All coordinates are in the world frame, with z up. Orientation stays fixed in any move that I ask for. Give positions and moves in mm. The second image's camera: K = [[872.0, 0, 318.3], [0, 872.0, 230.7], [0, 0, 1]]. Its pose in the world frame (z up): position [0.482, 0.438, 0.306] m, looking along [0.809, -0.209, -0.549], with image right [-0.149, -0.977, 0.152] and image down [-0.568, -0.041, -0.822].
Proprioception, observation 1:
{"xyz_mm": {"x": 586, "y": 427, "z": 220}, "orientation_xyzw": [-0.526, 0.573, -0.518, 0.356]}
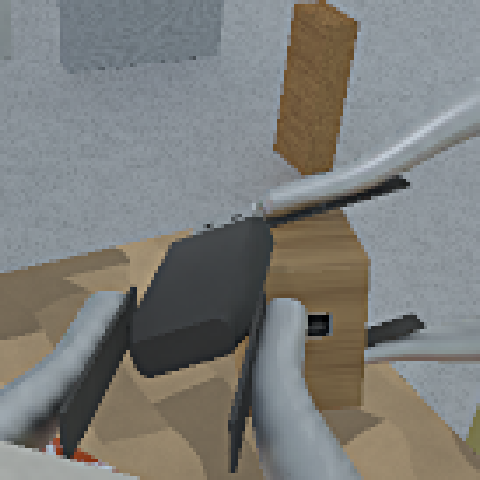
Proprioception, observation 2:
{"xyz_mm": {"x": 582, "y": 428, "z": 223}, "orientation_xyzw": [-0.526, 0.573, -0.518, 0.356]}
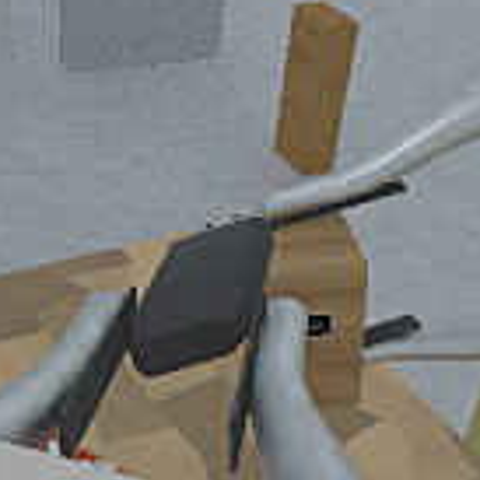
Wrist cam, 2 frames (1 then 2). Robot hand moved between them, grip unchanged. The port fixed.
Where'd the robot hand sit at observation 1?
{"x": 586, "y": 427, "z": 220}
